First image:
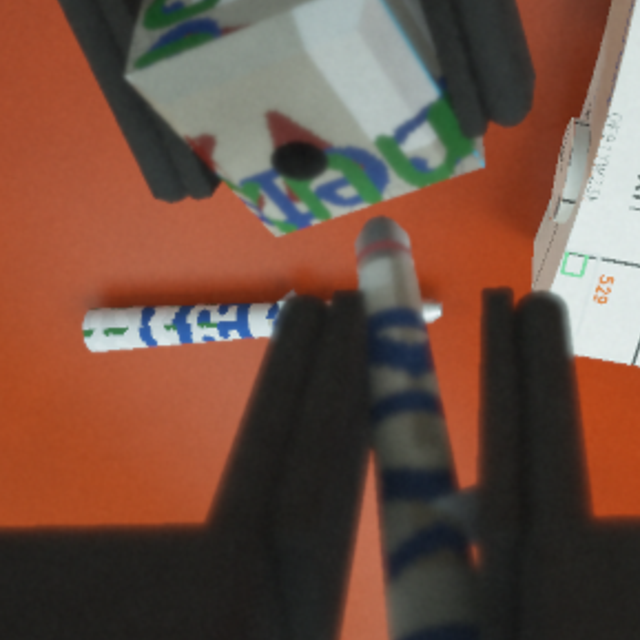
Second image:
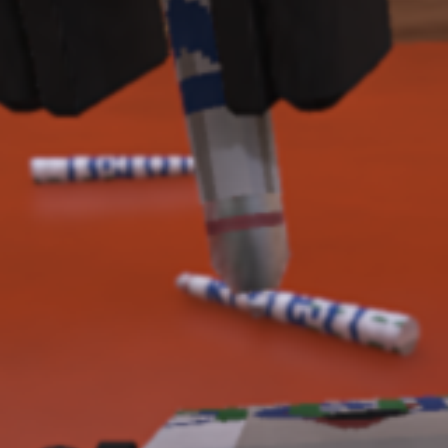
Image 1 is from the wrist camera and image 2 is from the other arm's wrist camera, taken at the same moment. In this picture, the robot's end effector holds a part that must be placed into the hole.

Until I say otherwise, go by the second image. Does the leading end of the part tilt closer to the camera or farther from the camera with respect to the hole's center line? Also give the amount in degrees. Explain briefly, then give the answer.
Leading end at (255, 292)
10 mm back along its center line: (227, 109)
If it were straight, that would be at (245, 106)
The difference has a component of 0.7 px farther from the camera
At about 2.55 px/mm, that's 0.7 / 2.55 = 0.3 mm
Its tail end leans asin(0.3 / 10) = 2° that way, so its leading end points closer to the camera
Answer: 2° closer
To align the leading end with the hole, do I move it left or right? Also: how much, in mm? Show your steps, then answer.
Leading end at (255, 292), hole at (366, 414)
Gap along the axis ≈ 6.7 mm
Pushed straight in, it lands at (262, 413)
Its miss has a component of 103.3 px left
Scale that way ≈ 18.61 px/mm
Offset = 103.3 / 18.61 = 5.6 mm
Answer: 5.6 mm right
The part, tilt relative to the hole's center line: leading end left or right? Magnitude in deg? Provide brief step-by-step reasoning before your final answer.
Leading end at (255, 292)
10 mm back along its center line: (227, 109)
If it were straight, that would be at (245, 106)
The difference has a component of 18.1 px left
At about 18.69 px/mm, that's 18.1 / 18.69 = 1.0 mm
Its tail end leans asin(1.0 / 10) = 6° that way, so its leading end points right
Answer: 6° right
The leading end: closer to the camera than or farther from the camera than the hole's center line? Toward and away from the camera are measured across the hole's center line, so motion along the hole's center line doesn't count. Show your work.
The second image: leading end at (255, 292), hole at (366, 414)
The first image: leading end at (379, 226), hole at (299, 161)
Let g be the gap along the axis, d the offset away from the second image's camera, and s the offset to the right in the second image
s ≈ -5.6 mm
In the second image it looks 7.0 mm out along the axis: 0.99 g + 0.11 d = 7.0
In the first image it looks 6.5 mm across the axis (right is positive): 0.54 d - 0.84 s = 6.5
Solving: g = 6.7 mm, d = 3.3 mm
Answer: farther
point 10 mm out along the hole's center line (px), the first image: (294, 256)
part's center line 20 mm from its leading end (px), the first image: (411, 448)
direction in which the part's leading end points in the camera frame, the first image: [-0.18, -0.77, 0.62]
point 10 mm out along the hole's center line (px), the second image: (356, 224)
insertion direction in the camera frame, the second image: [0.05, 1.00, 0.09]
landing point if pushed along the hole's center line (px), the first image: (379, 165)
